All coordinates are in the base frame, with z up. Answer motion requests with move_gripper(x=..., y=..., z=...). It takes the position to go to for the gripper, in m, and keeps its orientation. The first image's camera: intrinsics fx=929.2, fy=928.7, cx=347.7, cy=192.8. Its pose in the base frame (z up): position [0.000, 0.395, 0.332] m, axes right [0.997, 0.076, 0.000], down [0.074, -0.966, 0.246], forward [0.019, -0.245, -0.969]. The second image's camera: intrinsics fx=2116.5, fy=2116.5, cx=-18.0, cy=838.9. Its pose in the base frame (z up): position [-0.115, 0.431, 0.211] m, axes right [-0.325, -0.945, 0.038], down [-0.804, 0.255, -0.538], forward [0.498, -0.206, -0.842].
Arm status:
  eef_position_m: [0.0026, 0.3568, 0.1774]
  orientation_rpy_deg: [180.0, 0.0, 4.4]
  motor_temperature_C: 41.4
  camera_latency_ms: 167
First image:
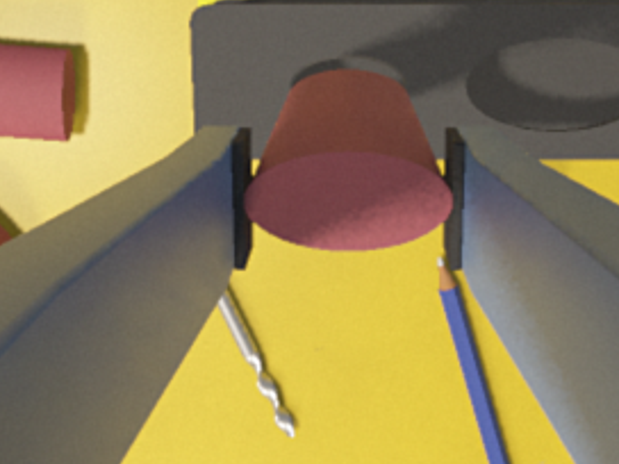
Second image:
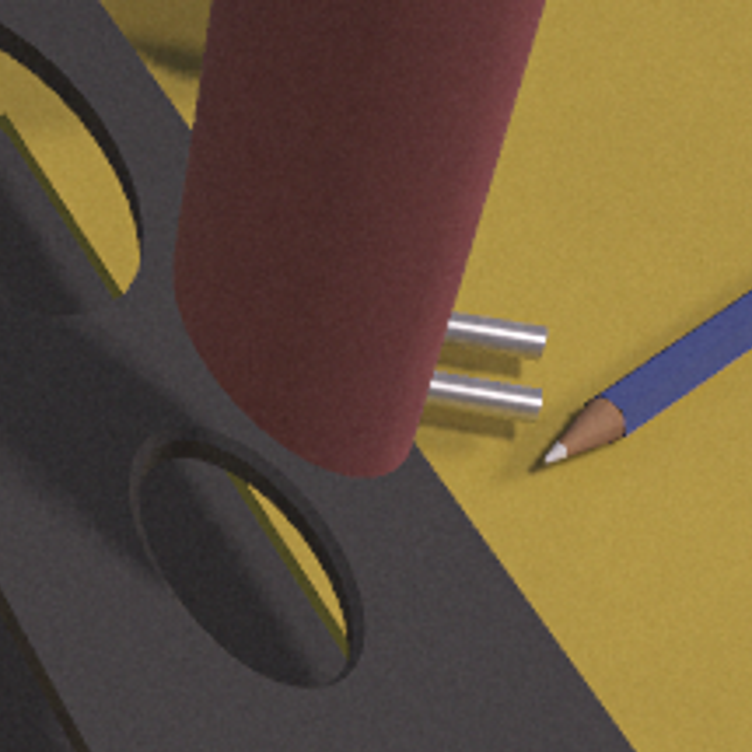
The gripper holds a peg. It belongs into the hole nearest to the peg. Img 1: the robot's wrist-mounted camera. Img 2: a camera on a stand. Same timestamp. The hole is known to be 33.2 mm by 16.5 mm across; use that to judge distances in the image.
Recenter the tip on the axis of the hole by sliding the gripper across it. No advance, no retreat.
move_gripper(x=0.0026, y=0.3568, z=0.1774)

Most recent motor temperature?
41.4 C
